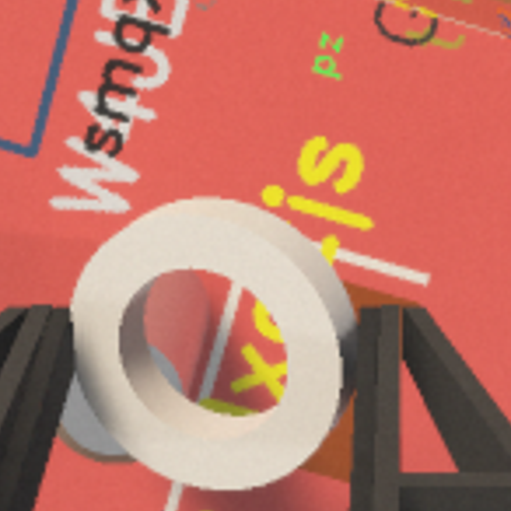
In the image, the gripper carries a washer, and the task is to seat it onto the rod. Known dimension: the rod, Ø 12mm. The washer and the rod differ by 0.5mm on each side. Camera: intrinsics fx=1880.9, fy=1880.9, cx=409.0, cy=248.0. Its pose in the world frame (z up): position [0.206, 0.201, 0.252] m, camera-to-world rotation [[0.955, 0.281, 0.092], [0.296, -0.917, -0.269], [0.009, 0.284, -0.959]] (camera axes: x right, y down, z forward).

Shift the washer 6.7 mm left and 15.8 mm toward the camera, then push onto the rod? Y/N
No. That move goes the wrong way. Tilt the washer's tail end 16° right and 8° toward the camera, pivoting on its leading end. Shift the washer 6.7 mm left and 15.8 mm away from the camera. Then guide it straight on.

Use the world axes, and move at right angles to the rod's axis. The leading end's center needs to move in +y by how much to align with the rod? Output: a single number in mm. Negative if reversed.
-15.5

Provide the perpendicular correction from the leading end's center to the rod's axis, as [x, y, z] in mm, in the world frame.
[-7.3, -15.5, 0.0]

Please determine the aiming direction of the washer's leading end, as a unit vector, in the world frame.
[0.28, 0.13, -0.95]
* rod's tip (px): (111, 405)
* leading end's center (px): (225, 333)
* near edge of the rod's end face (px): (126, 358)
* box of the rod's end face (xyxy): [58, 355, 164, 454]
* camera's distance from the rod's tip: 16.2 cm
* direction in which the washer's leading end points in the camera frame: [0.30, -0.31, 0.90]
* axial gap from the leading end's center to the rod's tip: 18.1 mm
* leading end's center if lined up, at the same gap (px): (77, 493)
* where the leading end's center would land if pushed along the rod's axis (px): (244, 262)
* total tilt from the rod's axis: 18°
